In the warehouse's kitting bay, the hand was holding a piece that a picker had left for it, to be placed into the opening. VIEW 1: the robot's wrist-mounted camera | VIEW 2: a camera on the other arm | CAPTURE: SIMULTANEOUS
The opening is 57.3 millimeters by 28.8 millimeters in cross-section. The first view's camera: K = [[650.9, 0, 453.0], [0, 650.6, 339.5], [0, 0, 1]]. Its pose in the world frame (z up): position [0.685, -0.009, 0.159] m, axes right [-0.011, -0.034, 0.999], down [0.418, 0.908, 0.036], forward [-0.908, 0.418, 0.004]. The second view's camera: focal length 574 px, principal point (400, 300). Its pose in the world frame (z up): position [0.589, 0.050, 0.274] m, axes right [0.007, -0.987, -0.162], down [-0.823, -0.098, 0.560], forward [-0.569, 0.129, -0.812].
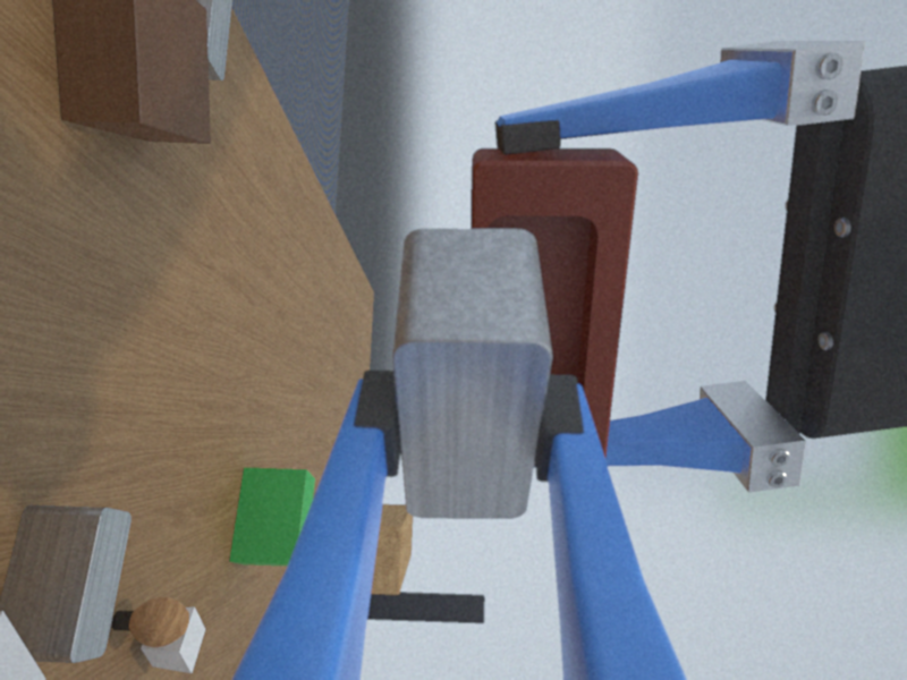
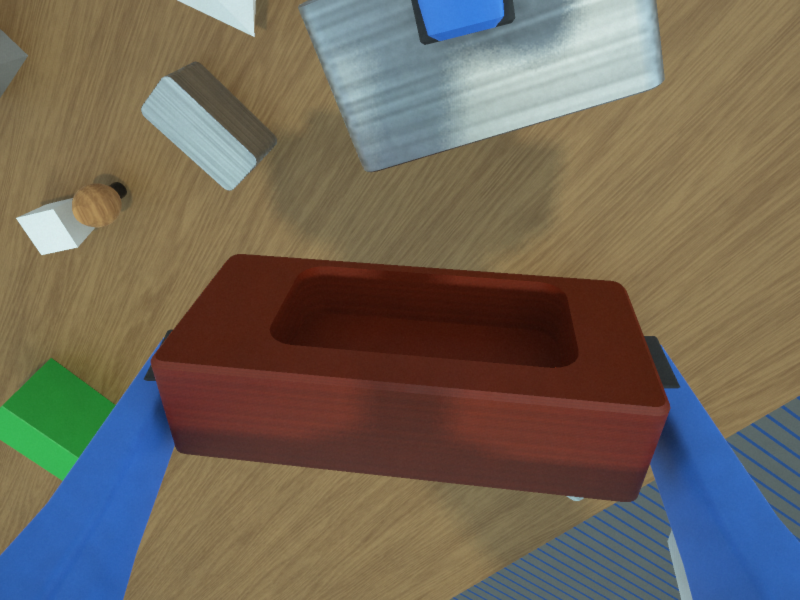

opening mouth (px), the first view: (536, 320)
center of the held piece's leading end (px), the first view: (467, 331)
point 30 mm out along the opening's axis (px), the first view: (547, 371)
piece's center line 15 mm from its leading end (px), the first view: (468, 383)
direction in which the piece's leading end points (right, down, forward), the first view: [0.01, -0.71, 0.71]
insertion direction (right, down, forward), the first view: [0.03, -0.42, 0.91]
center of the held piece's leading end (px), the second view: (502, 112)
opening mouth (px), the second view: (425, 310)
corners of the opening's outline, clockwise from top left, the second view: (303, 264), (564, 283), (582, 370), (261, 342)
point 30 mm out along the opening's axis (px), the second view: (431, 164)
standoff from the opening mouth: 34 mm
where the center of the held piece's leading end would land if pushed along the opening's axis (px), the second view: (485, 269)
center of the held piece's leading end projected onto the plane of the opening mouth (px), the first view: (469, 278)
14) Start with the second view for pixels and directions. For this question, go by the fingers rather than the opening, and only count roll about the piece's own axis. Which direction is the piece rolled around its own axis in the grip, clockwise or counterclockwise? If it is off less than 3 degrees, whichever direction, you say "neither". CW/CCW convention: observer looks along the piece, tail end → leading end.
neither
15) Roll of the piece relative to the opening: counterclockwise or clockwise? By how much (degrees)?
1 degree clockwise
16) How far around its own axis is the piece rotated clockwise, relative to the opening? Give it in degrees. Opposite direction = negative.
1
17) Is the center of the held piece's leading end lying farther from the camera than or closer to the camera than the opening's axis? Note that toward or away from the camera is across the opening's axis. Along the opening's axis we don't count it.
farther
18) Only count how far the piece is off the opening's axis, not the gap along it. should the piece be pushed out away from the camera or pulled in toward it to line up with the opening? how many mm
pulled in toward the camera, 18 mm
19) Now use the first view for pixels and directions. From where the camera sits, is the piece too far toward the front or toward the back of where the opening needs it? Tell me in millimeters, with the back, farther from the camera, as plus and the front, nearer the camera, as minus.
-14 mm
